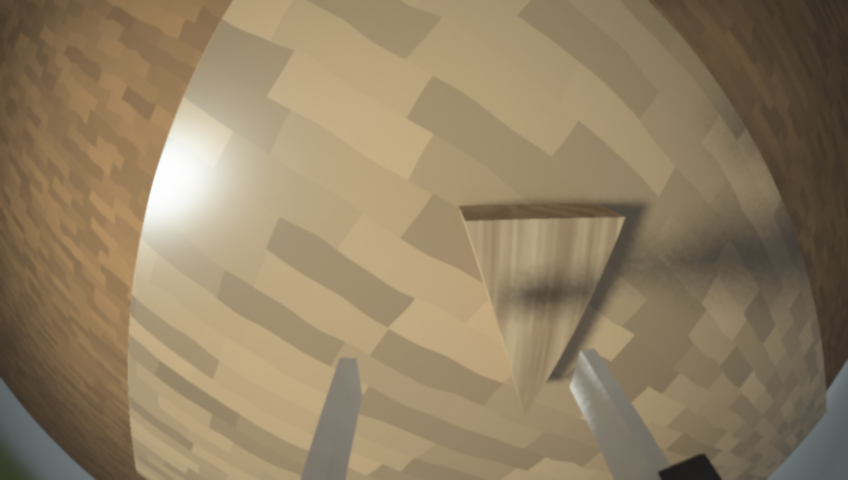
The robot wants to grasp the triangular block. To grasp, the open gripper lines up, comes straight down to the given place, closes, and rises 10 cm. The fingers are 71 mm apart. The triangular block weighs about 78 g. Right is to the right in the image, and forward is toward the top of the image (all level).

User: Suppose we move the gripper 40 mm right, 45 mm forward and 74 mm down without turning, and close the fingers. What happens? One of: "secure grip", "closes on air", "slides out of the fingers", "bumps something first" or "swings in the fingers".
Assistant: bumps something first

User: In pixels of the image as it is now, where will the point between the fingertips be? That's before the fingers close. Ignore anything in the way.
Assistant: (537, 193)

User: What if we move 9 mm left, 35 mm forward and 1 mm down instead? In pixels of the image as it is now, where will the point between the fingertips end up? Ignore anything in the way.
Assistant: (447, 277)

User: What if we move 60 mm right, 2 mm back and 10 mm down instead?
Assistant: (617, 348)

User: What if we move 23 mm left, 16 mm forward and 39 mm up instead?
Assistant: (383, 446)

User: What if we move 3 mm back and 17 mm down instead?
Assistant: (465, 352)

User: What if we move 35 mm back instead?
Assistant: (463, 441)

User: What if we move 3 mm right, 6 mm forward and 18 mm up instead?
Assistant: (492, 403)

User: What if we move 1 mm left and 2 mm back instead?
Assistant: (468, 380)
